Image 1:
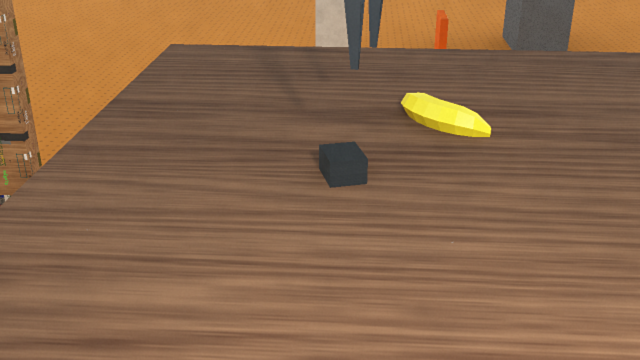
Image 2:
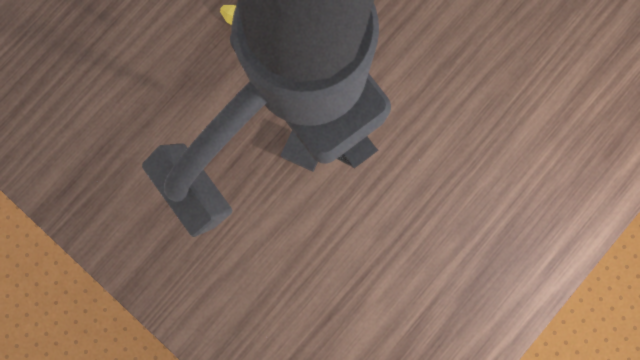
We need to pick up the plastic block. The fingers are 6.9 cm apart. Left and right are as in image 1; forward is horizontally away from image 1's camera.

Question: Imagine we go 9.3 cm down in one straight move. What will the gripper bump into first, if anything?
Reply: Nothing
